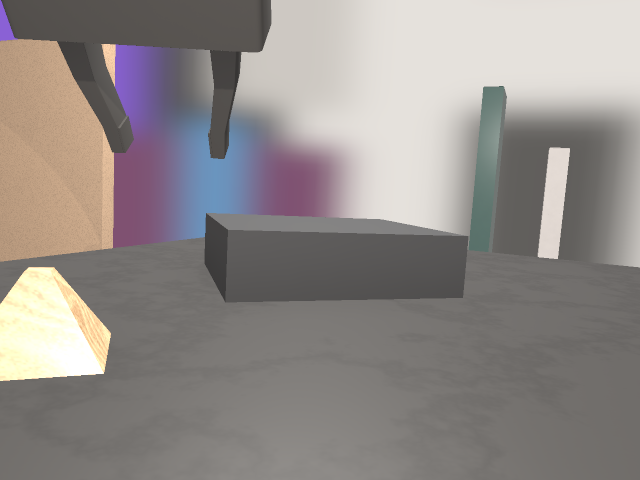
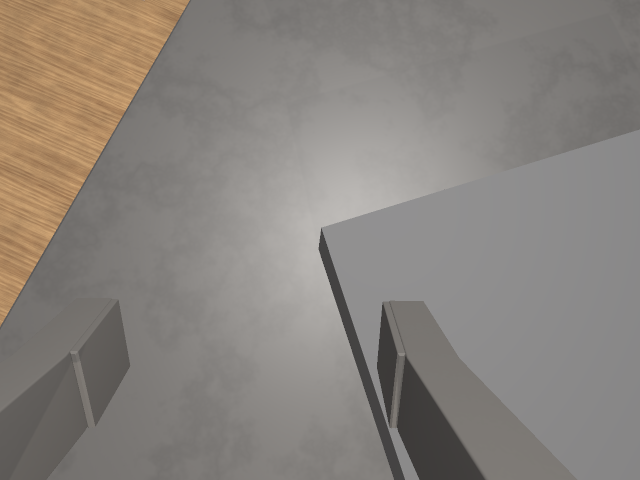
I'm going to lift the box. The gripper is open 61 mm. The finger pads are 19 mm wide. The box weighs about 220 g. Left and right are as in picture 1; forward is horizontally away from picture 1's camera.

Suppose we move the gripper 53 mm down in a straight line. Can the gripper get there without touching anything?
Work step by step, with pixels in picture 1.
Path of the gripper's tip: [171, 148] to [169, 221]
Height above the table: 90 mm to 37 mm
After 43 mm, a finger hits the box at [212, 217].
Answer: No
